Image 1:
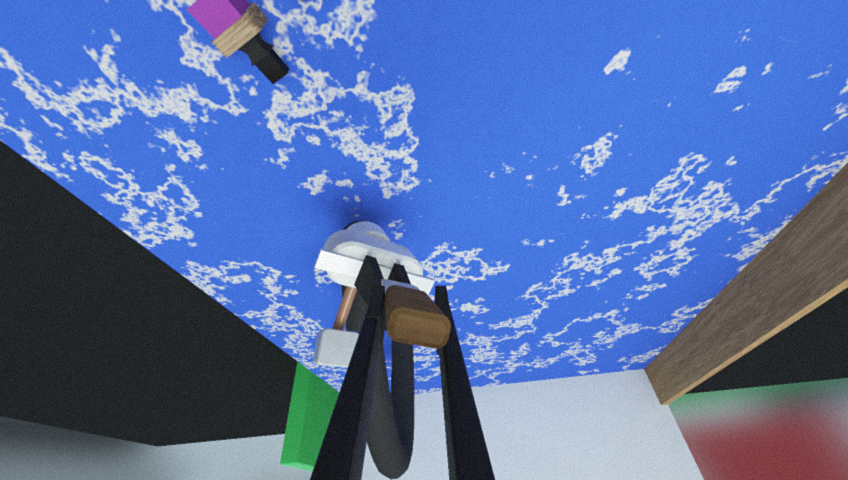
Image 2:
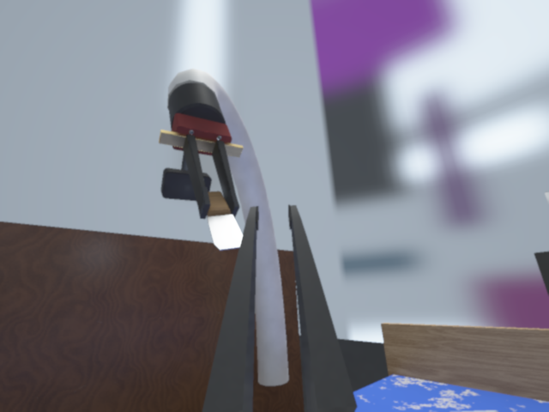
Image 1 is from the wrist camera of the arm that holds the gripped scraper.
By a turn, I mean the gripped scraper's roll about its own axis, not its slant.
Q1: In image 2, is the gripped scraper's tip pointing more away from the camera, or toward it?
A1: toward
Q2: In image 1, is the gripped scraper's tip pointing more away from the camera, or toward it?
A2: away
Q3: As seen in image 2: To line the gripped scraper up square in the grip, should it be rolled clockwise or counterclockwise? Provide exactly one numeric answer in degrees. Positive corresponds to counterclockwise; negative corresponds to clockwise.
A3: -13
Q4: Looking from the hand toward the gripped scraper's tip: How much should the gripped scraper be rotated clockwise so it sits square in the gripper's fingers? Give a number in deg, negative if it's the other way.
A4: -13
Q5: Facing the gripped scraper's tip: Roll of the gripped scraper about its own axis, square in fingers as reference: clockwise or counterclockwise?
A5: counterclockwise
